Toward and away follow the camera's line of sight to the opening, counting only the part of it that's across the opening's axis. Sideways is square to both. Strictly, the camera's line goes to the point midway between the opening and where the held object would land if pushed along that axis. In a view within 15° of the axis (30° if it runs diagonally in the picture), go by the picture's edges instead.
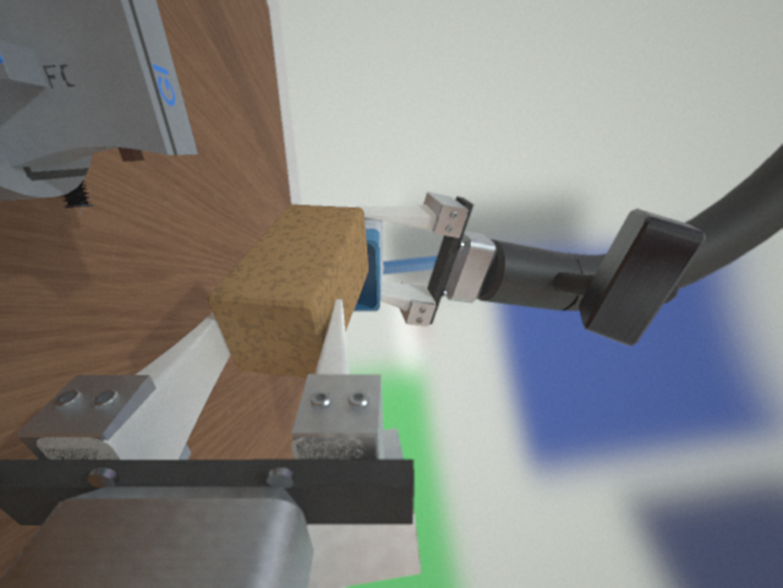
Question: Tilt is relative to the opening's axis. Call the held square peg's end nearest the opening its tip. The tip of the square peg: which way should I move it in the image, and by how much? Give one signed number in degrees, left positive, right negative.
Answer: 4°
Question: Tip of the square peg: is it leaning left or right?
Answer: Right.
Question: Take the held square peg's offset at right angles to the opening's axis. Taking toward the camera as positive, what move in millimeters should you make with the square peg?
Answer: -22.5 mm
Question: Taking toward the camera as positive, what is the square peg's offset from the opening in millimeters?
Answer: 22.5 mm
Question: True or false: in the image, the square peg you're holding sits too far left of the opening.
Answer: True
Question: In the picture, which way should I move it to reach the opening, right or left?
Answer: right
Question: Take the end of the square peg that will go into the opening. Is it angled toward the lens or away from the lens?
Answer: Toward the lens
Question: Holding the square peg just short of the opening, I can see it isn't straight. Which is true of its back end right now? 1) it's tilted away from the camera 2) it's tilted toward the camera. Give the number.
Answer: 1
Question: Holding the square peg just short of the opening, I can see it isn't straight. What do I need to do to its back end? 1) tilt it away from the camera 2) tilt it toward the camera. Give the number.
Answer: 2
